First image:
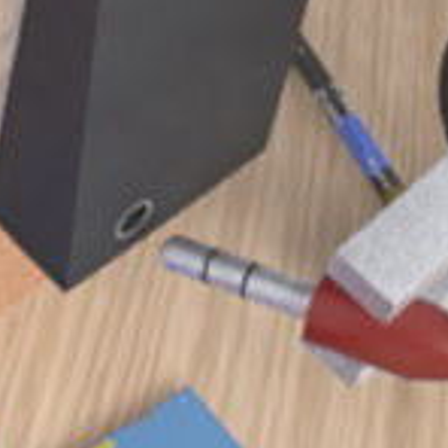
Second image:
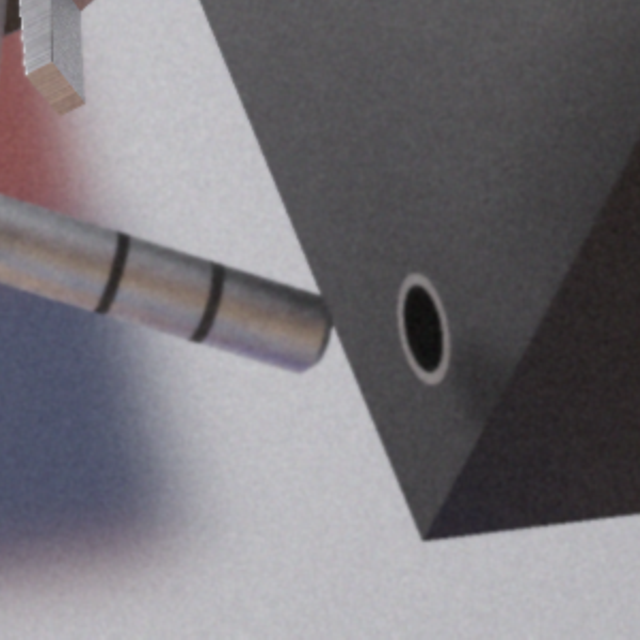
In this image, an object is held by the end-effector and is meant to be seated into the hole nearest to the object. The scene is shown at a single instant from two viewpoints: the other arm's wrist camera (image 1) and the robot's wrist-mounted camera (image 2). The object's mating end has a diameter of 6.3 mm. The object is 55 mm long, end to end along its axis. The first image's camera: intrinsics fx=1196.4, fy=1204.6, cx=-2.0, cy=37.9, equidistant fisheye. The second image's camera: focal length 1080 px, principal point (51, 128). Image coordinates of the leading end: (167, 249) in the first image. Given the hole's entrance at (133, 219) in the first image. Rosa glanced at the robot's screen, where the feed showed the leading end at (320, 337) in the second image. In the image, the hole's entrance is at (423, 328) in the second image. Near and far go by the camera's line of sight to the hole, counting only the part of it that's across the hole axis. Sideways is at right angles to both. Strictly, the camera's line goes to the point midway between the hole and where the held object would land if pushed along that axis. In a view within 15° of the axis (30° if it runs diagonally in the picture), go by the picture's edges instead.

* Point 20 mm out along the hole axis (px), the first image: (213, 294)
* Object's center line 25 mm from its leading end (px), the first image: (294, 296)
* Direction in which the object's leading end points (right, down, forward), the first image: [-0.77, -0.22, 0.60]
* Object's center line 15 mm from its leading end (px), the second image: (135, 280)
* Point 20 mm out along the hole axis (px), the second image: (172, 353)
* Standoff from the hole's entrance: 8.4 mm
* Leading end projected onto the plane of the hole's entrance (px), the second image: (423, 327)
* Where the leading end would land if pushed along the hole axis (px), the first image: (134, 218)
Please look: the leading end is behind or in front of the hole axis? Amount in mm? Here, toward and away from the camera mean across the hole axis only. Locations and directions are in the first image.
0.1 mm behind
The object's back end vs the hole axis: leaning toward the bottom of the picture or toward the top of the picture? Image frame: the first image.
Up
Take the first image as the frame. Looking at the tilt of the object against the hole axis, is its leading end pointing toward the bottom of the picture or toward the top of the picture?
Down
